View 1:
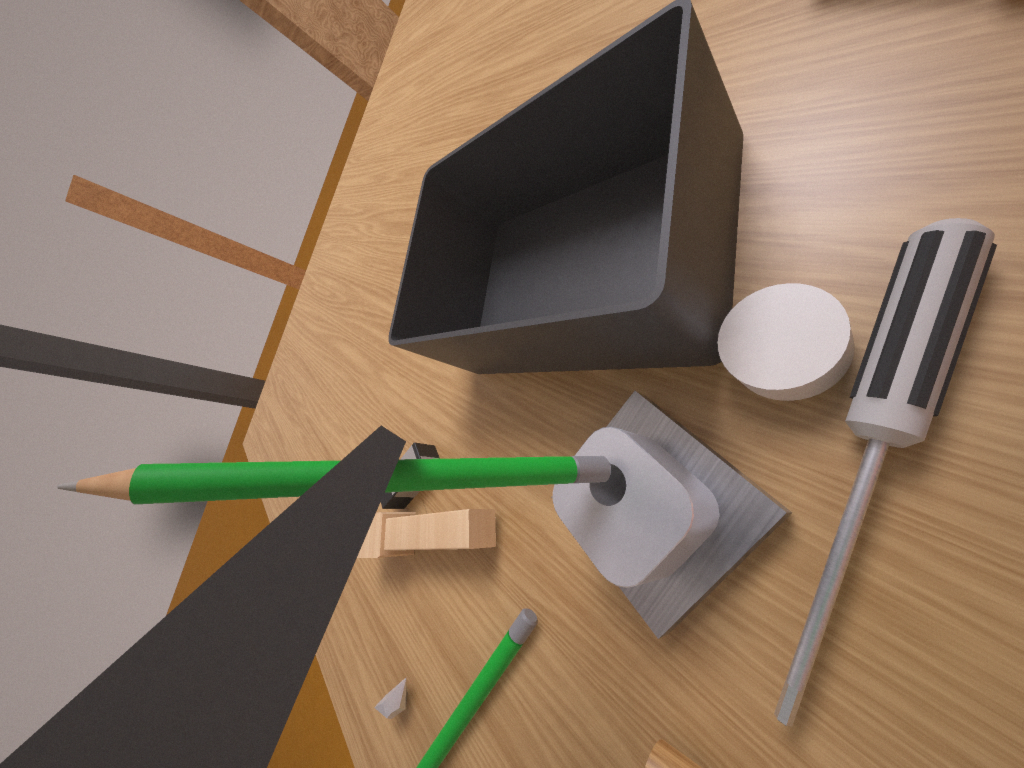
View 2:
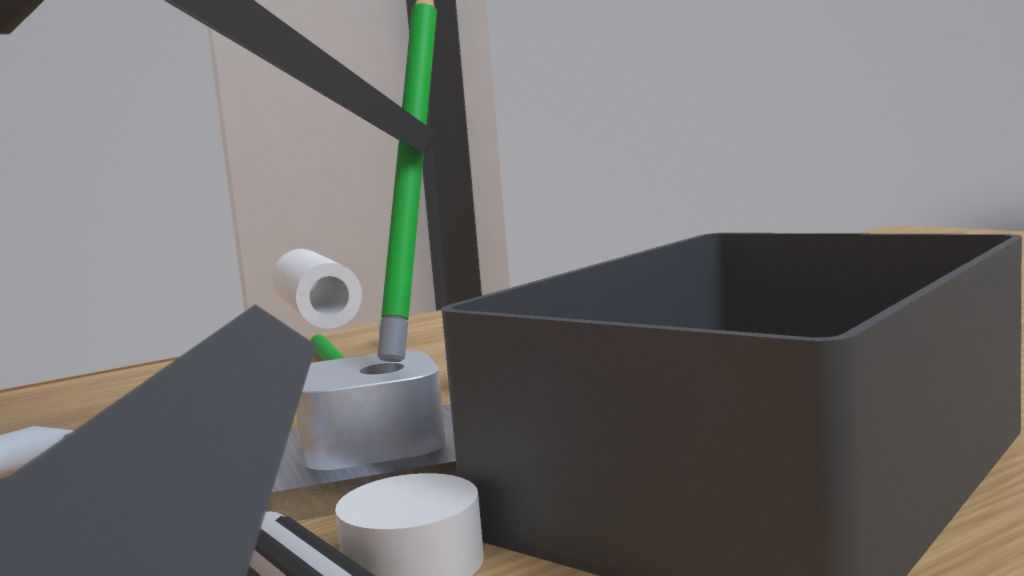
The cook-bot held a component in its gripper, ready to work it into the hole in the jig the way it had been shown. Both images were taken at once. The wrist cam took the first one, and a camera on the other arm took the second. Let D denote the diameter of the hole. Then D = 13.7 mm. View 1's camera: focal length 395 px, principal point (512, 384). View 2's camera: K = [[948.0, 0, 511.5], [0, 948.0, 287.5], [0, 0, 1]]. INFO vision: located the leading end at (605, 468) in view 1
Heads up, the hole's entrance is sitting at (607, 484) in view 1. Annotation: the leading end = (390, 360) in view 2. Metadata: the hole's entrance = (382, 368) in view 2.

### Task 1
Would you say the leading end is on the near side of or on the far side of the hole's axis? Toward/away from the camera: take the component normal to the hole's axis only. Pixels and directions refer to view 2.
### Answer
Near side
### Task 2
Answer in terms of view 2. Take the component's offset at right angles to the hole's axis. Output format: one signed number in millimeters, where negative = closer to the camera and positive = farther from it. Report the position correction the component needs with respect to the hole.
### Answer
4.0
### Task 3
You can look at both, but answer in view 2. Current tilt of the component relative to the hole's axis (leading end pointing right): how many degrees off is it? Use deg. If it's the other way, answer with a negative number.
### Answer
-11
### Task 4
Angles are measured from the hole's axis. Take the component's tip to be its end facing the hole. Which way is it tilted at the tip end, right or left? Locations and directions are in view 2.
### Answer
left
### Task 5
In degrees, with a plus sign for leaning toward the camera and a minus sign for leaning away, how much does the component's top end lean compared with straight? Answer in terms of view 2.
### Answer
-23°
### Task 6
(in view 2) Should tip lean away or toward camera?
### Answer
away
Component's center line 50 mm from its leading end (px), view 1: (455, 473)
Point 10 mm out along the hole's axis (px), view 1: (590, 482)
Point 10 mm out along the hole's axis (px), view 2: (378, 336)
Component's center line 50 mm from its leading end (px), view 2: (405, 204)
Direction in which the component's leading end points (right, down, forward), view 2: [-0.06, 0.97, -0.25]
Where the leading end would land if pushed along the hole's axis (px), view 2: (391, 370)
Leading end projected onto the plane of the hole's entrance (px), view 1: (610, 469)
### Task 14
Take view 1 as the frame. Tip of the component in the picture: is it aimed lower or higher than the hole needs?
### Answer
higher
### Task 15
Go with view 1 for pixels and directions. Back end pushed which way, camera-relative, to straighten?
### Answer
Toward the camera.
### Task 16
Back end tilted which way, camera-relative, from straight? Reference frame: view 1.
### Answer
Away from the camera.
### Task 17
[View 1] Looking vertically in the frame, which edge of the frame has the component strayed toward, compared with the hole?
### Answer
The top edge
